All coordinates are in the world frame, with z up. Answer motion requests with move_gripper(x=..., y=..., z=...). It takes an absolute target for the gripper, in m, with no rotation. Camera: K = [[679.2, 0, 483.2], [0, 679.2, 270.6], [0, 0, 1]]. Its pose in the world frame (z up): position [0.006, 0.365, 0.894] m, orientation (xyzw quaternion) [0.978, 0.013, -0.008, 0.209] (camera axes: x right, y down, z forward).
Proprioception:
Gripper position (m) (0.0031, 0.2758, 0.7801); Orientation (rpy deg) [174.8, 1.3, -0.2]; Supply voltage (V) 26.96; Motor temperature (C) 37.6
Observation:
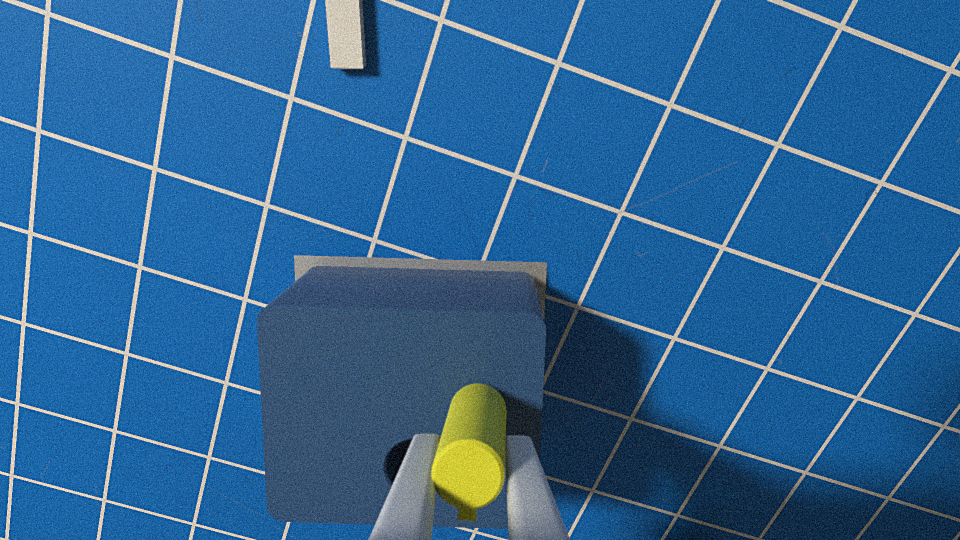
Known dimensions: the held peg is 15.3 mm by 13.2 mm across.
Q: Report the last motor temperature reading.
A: 37.6 C
